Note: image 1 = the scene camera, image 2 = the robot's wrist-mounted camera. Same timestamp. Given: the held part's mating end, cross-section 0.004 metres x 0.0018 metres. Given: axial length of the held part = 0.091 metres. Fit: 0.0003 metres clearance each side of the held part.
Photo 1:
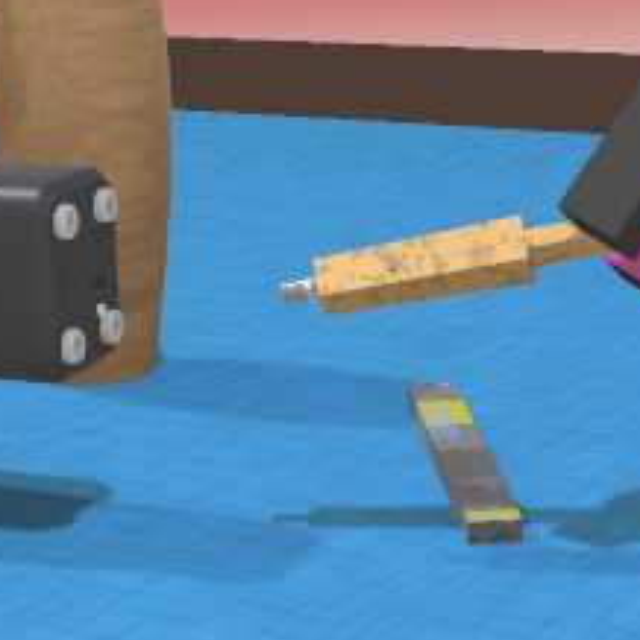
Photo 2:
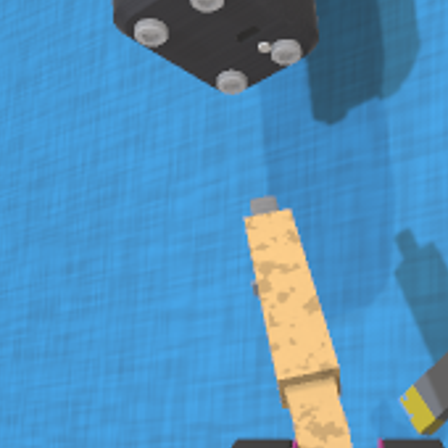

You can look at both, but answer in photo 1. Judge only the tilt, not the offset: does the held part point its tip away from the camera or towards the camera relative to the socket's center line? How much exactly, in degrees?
Towards, 14 deg
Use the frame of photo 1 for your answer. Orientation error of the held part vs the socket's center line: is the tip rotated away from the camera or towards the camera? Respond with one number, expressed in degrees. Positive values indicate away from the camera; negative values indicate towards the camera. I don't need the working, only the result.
-14
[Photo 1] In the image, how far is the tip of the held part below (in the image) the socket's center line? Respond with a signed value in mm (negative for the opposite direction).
0.0
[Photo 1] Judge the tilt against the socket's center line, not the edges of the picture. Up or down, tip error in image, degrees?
Down 14°
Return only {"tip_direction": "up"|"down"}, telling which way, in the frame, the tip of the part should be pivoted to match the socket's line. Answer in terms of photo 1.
{"tip_direction": "up"}
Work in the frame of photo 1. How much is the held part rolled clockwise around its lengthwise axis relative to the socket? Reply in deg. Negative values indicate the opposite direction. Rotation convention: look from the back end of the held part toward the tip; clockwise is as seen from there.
37
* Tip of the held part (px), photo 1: (283, 295)
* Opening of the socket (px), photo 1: (99, 284)
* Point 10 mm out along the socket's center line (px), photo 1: (160, 287)
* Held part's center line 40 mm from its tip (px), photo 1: (567, 241)
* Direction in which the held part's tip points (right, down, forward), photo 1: [-0.96, 0.20, 0.20]
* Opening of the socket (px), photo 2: (248, 34)
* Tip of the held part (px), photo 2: (262, 201)
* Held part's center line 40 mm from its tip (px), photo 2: (319, 422)
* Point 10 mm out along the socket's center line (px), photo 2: (252, 90)
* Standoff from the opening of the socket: 29.0 mm
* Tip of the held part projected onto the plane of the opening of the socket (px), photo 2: (248, 34)
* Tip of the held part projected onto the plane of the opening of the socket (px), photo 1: (99, 284)
